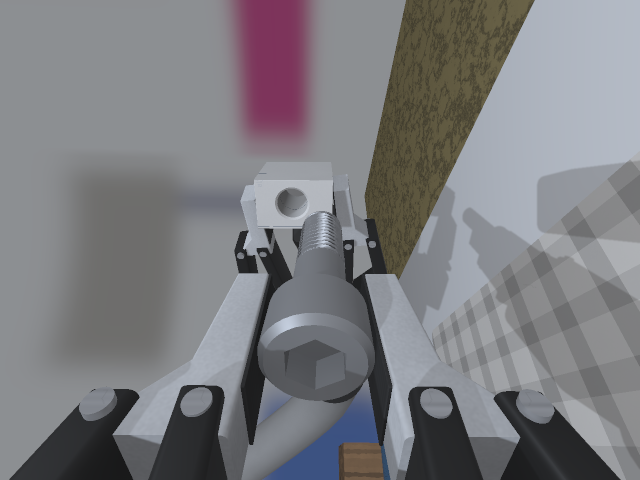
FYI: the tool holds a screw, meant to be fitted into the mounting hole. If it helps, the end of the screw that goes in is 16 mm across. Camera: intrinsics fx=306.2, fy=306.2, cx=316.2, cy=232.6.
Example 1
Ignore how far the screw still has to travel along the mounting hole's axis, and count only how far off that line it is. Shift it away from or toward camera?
Away
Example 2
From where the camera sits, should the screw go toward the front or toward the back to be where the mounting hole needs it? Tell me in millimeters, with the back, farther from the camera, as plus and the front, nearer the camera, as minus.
+7.1 mm
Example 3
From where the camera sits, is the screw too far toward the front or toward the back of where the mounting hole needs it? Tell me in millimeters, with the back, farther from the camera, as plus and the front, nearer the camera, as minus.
-7.1 mm
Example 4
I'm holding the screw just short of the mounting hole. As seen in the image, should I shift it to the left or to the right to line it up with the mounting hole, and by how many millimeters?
To the left, 14.9 mm
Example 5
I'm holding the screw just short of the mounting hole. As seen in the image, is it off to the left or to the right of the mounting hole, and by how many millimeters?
To the right, 14.9 mm
